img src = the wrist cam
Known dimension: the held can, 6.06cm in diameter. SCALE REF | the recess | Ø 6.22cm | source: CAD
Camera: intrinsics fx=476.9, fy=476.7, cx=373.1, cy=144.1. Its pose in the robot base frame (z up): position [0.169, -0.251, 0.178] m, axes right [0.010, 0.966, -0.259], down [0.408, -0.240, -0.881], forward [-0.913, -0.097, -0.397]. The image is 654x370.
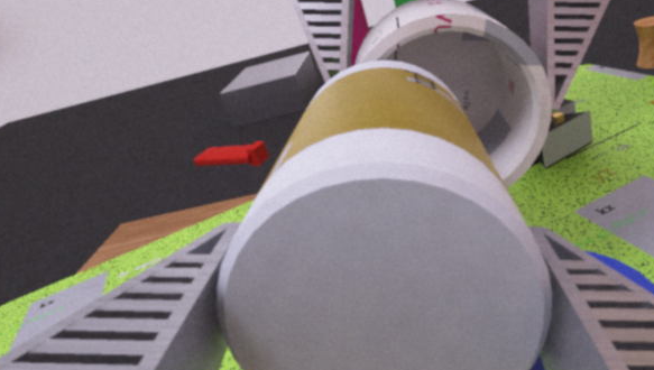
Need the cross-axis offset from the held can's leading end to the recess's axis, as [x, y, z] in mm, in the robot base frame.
[0.6, 23.9, 2.4]

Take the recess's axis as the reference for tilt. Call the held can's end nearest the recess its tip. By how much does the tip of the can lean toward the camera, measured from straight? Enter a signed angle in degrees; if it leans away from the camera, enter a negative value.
-2°

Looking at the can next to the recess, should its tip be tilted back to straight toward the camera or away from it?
Its tip should be tilted back toward the camera.

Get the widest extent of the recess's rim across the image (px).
174

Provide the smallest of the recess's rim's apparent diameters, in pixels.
161

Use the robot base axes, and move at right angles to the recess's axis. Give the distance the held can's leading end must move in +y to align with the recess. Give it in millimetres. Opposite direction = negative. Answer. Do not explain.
+23.9

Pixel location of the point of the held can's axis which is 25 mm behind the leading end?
(384, 168)

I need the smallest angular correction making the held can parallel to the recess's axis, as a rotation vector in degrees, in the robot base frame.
[0, 2, -1]

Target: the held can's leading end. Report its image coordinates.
(384, 142)

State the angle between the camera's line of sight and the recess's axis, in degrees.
21

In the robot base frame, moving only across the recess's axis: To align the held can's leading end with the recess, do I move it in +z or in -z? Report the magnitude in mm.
2.4 mm +z

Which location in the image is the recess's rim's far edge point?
(456, 194)

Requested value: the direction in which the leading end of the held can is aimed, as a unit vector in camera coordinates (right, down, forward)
[0.02, -0.34, 0.94]

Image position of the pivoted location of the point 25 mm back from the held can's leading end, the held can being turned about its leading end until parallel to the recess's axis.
(384, 171)

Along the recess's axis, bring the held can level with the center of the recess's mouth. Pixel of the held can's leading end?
(384, 140)

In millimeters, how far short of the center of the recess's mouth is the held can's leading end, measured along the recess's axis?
1.6 mm

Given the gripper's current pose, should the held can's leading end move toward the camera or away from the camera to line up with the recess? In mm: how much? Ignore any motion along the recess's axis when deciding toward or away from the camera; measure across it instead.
4.4 mm toward

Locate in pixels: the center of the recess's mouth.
(446, 119)

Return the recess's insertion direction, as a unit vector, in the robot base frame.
[-1.00, 0.03, -0.04]
